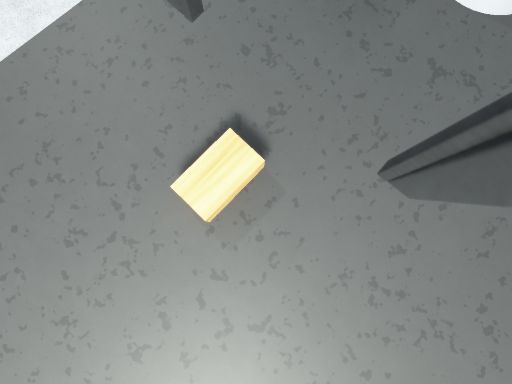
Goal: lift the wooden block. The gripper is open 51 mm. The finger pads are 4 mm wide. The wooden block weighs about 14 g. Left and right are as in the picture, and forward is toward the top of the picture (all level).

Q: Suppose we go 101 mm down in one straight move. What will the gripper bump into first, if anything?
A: Nothing
